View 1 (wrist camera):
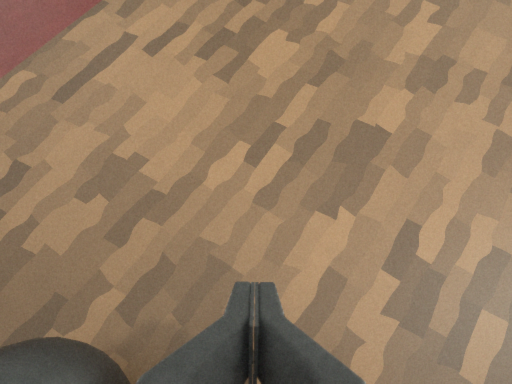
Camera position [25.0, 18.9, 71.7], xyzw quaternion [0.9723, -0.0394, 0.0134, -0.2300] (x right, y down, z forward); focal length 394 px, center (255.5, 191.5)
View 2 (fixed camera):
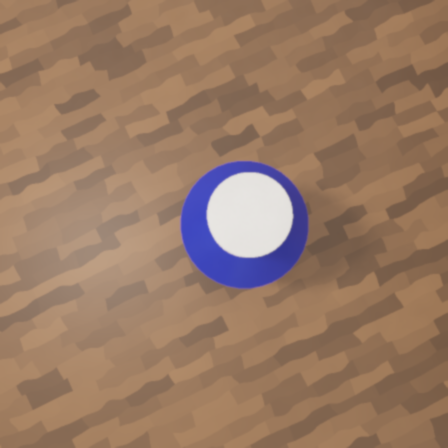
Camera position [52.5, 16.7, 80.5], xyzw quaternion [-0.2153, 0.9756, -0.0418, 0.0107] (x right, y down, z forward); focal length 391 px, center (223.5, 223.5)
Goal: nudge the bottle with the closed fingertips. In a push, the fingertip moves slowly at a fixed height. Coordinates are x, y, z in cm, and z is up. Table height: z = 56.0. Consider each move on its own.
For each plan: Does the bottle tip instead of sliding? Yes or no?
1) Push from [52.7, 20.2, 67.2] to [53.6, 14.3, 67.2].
Yes
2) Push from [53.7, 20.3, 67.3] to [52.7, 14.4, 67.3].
Yes
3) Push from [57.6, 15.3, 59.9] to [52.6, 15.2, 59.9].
No
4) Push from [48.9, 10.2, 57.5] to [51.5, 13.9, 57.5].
No
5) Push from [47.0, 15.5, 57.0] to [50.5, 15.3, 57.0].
No
